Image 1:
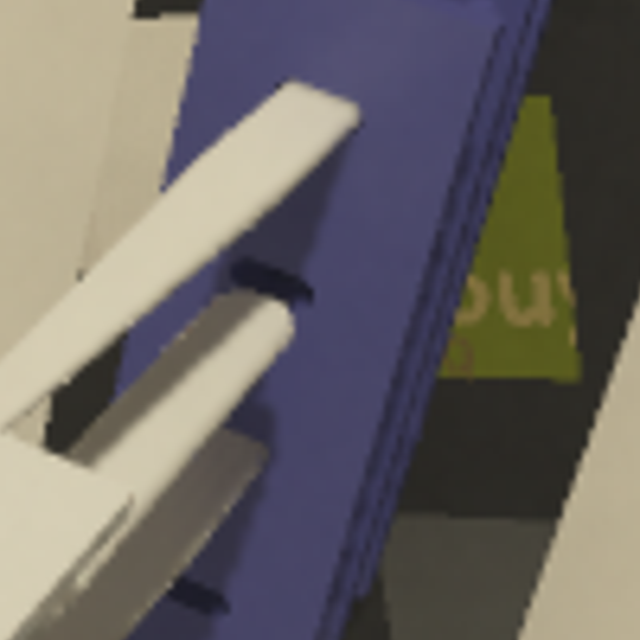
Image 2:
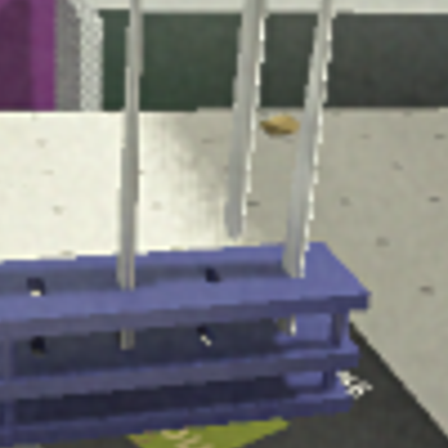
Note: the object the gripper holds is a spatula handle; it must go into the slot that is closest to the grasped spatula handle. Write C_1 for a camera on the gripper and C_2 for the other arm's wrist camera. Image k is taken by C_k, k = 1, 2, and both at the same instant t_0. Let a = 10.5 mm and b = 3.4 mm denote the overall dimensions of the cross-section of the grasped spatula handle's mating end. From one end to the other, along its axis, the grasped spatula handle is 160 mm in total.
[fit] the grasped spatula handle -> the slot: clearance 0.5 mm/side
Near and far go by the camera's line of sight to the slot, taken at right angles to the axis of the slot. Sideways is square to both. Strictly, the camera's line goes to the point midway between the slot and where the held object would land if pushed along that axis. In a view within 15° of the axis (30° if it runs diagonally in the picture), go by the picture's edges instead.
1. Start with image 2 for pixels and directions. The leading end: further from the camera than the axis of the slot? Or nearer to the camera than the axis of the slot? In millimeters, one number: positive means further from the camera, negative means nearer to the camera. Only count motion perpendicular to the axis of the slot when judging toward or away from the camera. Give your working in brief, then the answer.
Image 2: leading end at [232, 236], slot at [210, 274]
Image 1: leading end at [265, 304], slot at [272, 283]
Let g be the gap along the axis, d the offset away from image 2's camera, and s the offset to the right in image 2
s ≈ 5.2 mm
In image 2 it looks 11.1 mm out along the axis: 0.9 g + 0.44 d = 11.1
In image 1 it looks 1.1 mm across the axis (right is positive): -1.0 d - 0.08 s = 1.1
Solving: g = 13.1 mm, d = -1.5 mm
Answer: -1.5

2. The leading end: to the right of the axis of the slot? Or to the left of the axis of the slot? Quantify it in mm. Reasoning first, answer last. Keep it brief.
Leading end at [232, 236], slot at [210, 274]
Gap along the axis ≈ 13.1 mm
Pushed straight in, it lands at [228, 278]
Its miss has a component of 18.0 px to the right
Scale that way ≈ 3.49 px/mm
Offset = 18.0 / 3.49 = 5.2 mm
Answer: 5.2 mm right
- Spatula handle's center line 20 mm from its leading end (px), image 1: [200, 377]
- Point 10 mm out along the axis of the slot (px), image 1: [243, 315]
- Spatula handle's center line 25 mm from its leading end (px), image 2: [240, 150]
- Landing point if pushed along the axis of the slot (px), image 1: [302, 262]

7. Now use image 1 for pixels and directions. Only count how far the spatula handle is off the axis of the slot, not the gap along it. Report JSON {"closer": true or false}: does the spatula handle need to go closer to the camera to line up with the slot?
{"closer": false}
